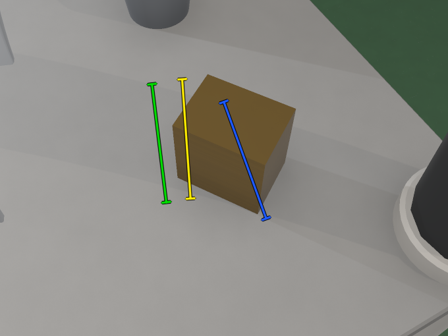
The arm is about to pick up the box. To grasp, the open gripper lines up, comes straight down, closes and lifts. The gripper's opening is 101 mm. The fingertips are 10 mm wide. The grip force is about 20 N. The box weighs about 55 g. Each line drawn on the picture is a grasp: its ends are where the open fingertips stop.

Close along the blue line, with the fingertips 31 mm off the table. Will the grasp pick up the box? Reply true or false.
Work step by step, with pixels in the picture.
Open fingertips: [223, 101] and [266, 218]
Way in: clear.
The fingers overlap it by 36 mm from their tips.
Width at the pads: 71 mm
Once gripped, the pads press on it about 10° from head-on.
Weight: about 55 g
Center of mass: [233, 145], 7 mm horizontally from the middle of where it's gripped
The pads can hold that.
Answer: true
